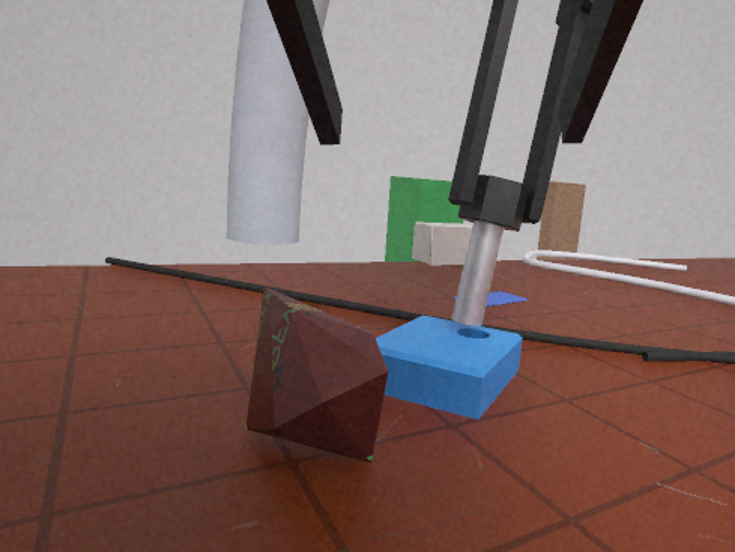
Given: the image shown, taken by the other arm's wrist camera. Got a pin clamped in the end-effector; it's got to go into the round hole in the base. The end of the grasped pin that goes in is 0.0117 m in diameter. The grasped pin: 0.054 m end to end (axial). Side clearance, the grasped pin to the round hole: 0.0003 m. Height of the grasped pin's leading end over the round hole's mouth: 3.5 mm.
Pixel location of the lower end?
(466, 322)

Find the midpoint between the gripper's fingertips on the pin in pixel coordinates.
(493, 214)

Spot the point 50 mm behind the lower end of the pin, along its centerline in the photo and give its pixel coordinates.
(496, 193)

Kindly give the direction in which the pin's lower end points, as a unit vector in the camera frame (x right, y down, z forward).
[-0.22, 0.97, 0.04]

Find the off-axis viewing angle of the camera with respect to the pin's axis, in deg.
83 deg

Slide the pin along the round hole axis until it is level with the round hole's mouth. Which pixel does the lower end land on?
(465, 331)

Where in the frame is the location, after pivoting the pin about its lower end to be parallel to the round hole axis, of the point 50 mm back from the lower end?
(479, 189)

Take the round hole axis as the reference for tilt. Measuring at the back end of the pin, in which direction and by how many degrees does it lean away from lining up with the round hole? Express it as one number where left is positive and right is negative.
-7°

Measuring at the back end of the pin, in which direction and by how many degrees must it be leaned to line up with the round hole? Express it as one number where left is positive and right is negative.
+7°

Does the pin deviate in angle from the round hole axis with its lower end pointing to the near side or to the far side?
near side
